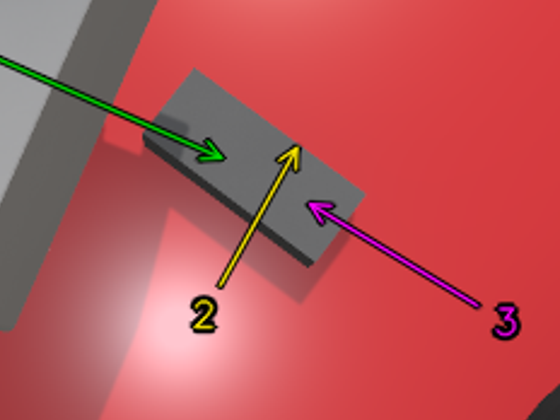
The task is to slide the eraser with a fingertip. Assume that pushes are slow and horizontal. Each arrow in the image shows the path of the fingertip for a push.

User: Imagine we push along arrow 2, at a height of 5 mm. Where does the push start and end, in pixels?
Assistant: From [220, 286] to [296, 148]

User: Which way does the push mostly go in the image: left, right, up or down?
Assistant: up

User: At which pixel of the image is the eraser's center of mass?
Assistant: [251, 168]

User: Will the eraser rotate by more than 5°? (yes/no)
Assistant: yes
